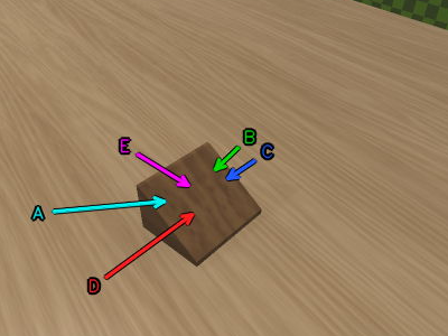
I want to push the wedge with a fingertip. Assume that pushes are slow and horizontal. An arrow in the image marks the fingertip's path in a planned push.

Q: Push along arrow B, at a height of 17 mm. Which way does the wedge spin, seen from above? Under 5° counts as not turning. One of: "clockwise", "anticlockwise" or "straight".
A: straight
